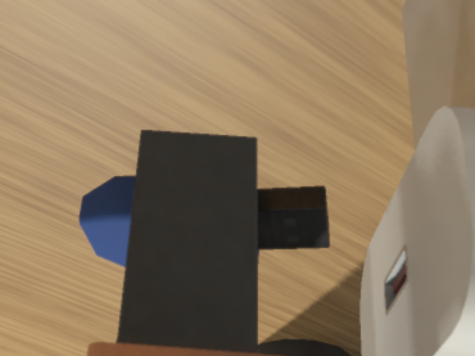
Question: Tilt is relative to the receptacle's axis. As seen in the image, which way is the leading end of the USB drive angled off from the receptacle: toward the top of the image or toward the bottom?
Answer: top
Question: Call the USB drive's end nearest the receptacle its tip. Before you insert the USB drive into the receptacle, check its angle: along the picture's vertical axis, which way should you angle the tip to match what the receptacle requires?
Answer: Down
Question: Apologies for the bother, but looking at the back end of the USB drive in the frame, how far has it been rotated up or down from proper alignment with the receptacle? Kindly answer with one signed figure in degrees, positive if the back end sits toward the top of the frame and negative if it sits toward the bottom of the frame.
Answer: -6.9°
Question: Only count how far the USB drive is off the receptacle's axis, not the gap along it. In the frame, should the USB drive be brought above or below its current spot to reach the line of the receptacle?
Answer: Below
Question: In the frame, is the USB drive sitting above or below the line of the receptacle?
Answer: Above
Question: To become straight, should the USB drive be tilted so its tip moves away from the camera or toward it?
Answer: It should be tilted so its tip moves away from the camera.
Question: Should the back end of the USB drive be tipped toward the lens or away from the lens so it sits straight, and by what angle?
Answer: Toward the lens, 11.5°
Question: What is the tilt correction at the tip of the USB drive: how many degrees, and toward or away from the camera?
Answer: 11.5° away from the camera
